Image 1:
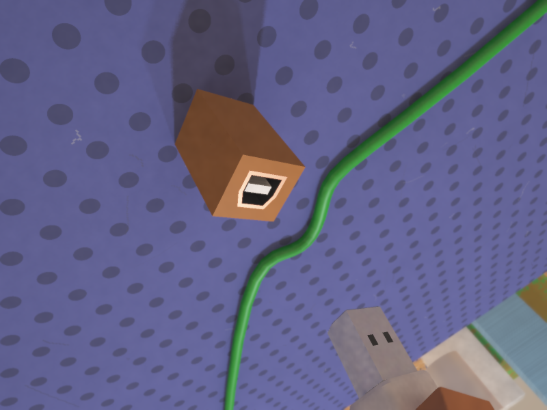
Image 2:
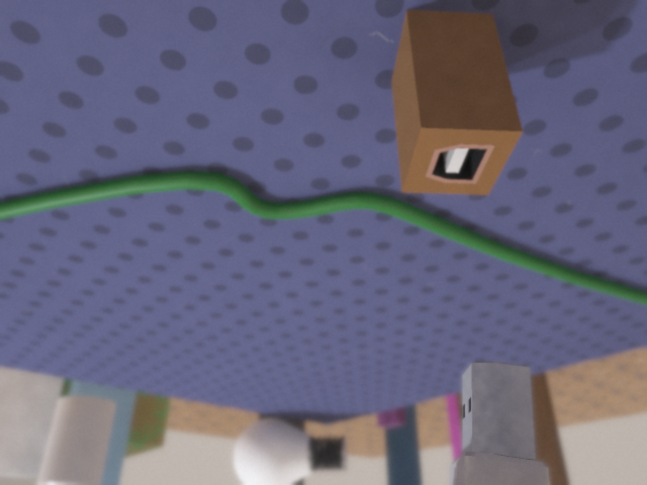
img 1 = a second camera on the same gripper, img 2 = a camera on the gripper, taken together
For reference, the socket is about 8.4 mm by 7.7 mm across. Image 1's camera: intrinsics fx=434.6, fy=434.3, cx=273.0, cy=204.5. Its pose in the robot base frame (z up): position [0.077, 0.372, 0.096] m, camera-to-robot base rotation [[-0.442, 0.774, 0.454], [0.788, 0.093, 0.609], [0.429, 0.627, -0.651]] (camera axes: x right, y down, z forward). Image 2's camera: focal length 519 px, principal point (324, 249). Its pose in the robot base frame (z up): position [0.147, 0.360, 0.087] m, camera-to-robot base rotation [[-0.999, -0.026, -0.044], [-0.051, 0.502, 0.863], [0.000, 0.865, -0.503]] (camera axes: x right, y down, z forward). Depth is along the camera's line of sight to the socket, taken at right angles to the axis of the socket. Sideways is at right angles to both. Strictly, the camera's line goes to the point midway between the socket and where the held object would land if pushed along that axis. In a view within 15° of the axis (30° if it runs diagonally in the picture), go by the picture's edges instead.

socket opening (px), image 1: (259, 191)
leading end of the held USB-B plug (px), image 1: (350, 318)
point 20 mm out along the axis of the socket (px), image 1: (301, 253)
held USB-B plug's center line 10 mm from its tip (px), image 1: (380, 375)
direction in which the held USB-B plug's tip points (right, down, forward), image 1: [-0.36, -0.73, 0.58]
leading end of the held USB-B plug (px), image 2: (493, 370)
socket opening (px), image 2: (457, 164)
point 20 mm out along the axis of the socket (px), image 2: (474, 266)
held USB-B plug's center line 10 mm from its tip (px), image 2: (495, 446)
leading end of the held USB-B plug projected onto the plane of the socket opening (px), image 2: (459, 166)
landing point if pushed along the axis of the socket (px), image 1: (262, 189)
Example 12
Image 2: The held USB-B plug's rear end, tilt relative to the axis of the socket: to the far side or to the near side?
near side
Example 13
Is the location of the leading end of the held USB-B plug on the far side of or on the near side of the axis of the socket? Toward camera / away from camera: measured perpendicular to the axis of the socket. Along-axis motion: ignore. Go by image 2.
far side
